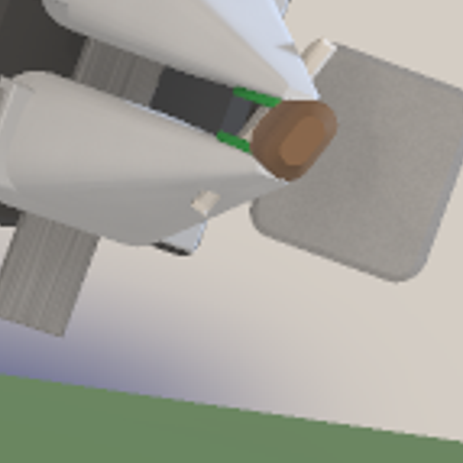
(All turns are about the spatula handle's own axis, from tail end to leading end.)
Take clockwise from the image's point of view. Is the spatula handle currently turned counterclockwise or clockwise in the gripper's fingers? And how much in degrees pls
18° clockwise
